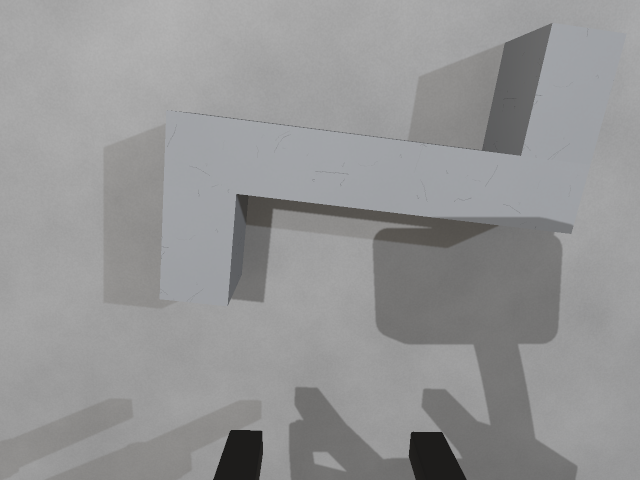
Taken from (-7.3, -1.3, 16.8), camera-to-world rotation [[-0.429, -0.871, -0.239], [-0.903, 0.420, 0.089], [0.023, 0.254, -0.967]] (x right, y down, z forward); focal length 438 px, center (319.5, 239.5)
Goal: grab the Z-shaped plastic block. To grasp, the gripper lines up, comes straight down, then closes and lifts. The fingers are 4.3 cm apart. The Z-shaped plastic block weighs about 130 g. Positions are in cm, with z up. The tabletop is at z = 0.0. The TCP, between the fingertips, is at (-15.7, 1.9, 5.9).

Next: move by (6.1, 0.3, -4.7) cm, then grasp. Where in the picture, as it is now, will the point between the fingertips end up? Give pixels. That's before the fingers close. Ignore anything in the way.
(250, 227)

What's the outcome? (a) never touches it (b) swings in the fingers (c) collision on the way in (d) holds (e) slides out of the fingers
c
